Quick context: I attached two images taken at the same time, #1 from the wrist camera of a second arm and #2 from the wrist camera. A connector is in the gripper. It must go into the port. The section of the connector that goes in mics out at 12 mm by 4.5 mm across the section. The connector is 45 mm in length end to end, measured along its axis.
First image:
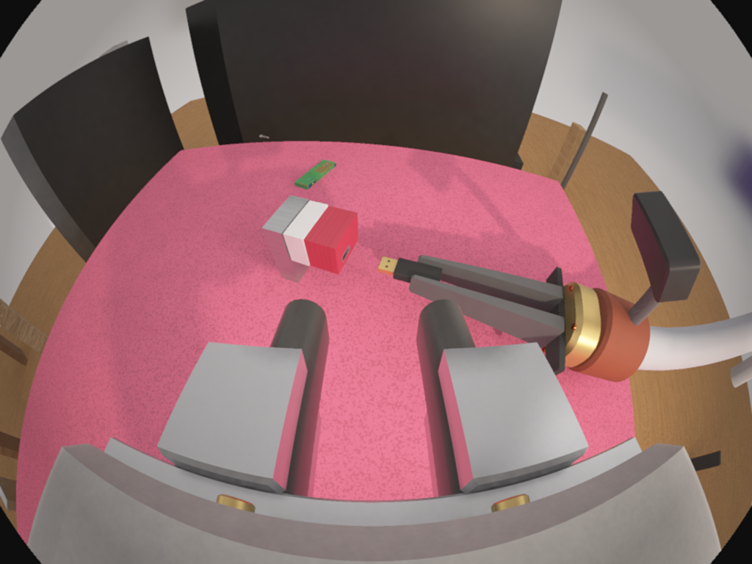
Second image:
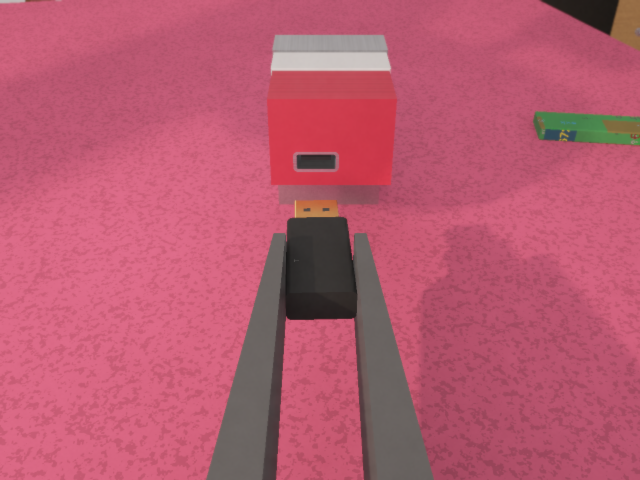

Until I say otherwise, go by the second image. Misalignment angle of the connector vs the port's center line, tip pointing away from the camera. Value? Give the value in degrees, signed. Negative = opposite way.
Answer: 2

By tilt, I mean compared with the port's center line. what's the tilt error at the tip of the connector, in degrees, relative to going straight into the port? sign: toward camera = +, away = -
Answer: -2°

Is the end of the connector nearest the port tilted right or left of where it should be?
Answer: left

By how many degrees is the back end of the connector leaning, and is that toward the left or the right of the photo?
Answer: 2°, toward the right.

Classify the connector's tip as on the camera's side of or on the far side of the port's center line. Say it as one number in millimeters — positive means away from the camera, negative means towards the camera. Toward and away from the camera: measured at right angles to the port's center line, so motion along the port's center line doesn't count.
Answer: 0
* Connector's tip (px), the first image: (380, 263)
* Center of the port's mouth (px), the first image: (345, 253)
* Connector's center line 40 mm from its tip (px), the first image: (432, 277)
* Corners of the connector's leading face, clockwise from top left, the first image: (382, 256), (382, 259), (377, 271), (377, 268)
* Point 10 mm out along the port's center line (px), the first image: (357, 257)
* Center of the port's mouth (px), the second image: (316, 161)
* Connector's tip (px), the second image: (315, 206)
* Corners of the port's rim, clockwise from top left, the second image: (296, 154), (335, 154), (335, 169), (296, 169)
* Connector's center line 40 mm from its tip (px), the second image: (320, 291)
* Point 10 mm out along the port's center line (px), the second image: (315, 176)
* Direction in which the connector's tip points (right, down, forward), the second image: [-0.03, -0.54, 0.84]
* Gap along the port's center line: 28 mm
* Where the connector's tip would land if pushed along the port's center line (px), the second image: (316, 161)
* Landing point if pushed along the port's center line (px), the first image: (345, 253)
